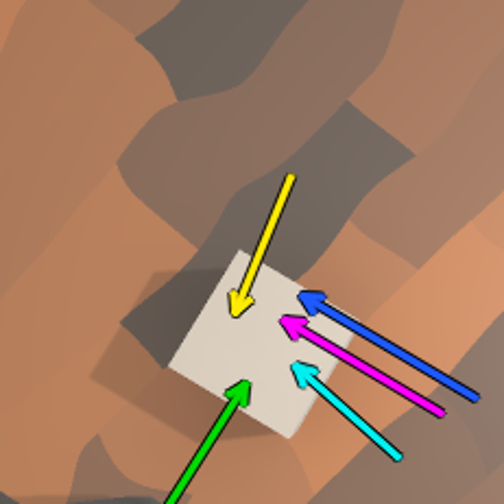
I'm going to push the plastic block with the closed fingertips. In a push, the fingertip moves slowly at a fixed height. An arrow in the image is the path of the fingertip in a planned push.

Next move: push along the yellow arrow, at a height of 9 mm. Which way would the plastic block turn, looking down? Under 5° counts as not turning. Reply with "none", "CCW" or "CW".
CCW
